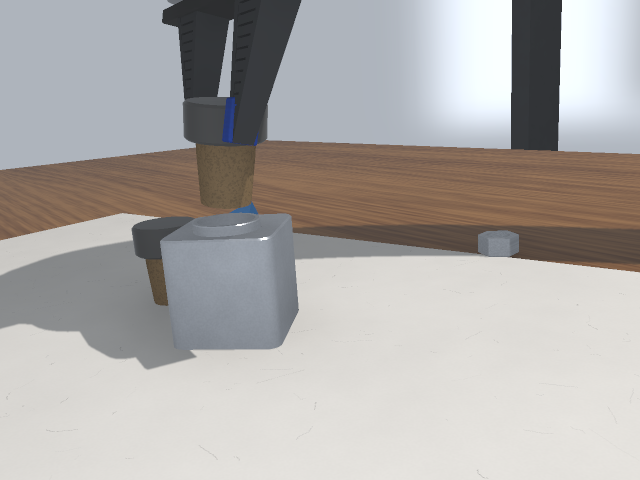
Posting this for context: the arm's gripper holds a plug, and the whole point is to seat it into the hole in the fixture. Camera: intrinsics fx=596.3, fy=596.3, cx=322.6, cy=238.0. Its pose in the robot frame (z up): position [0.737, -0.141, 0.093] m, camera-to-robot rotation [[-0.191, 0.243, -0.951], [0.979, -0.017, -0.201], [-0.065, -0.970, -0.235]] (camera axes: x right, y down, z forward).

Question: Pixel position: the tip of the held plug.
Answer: [226, 201]
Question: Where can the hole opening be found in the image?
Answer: [226, 219]
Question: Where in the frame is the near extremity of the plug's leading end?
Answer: [226, 208]
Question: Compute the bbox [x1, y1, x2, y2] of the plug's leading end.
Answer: [200, 195, 251, 208]
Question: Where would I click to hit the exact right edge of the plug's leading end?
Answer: [251, 201]
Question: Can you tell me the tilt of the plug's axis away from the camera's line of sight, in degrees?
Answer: 74.5°
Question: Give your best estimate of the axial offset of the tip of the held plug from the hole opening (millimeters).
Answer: 7.5 mm
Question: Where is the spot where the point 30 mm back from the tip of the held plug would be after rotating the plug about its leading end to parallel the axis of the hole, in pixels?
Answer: [218, 123]
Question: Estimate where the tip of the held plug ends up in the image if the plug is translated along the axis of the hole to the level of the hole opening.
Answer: [228, 220]
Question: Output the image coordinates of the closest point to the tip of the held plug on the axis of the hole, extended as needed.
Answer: [224, 200]
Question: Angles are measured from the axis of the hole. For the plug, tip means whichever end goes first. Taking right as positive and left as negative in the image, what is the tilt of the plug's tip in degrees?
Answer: -5.4°
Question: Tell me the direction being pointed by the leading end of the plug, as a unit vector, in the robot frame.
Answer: [-0.07, -0.13, -0.99]
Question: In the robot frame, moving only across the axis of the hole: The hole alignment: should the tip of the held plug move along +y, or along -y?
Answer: -y
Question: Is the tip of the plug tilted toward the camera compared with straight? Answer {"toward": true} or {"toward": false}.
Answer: {"toward": false}
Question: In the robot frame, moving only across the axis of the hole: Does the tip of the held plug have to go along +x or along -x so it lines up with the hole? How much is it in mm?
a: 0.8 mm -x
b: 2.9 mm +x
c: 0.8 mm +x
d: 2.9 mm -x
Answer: d
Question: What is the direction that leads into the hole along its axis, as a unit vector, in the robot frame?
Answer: [0.00, 0.00, -1.00]
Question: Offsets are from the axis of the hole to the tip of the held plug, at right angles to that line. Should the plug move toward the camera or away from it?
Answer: away
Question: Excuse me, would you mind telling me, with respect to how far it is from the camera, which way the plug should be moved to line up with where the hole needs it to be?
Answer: Farther from the camera
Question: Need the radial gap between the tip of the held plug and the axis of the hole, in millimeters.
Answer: 3.4 mm
